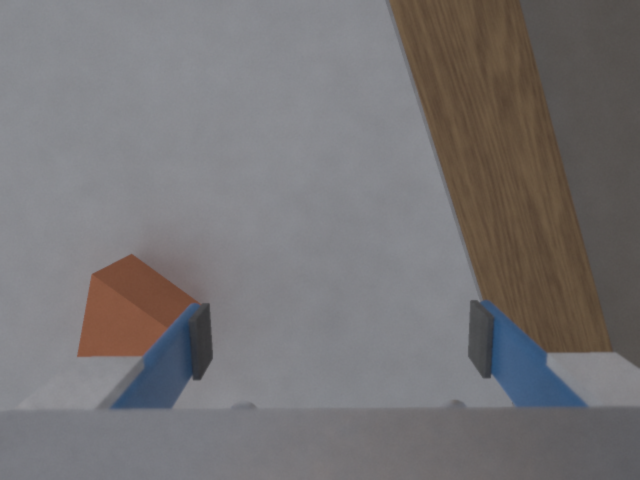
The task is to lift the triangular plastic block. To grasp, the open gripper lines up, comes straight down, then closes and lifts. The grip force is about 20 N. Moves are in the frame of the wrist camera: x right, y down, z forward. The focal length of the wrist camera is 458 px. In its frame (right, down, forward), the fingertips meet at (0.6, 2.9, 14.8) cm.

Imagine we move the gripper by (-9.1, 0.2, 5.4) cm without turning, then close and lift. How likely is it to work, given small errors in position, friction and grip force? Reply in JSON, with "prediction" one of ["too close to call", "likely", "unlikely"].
{"prediction": "likely"}

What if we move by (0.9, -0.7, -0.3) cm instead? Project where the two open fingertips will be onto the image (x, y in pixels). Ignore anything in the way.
(239, 309) and (502, 306)

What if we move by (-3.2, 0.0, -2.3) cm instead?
(77, 346) and (378, 344)

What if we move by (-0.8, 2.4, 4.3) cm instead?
(217, 367) and (416, 365)
